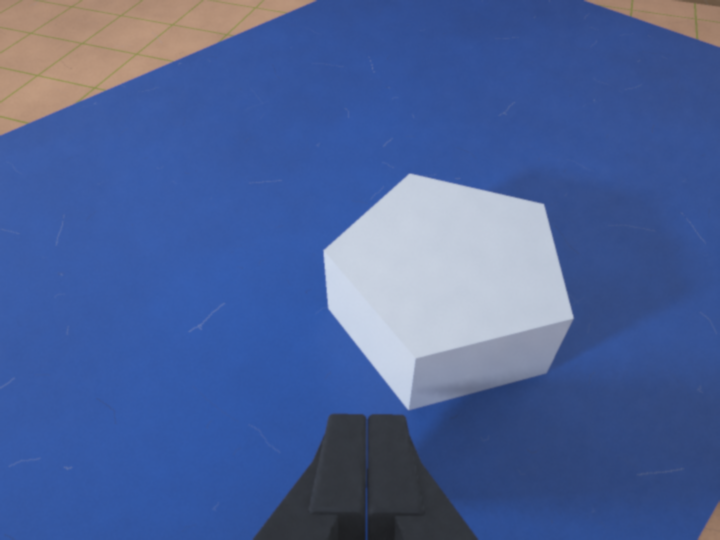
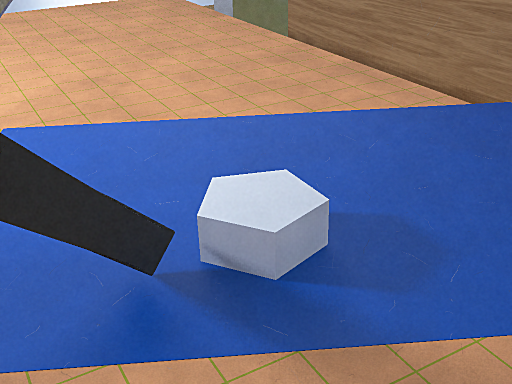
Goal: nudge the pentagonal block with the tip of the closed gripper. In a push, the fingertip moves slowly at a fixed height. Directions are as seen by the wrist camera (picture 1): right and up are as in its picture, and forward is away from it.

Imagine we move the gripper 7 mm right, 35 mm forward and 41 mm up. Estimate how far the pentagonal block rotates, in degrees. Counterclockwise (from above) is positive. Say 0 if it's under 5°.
-16
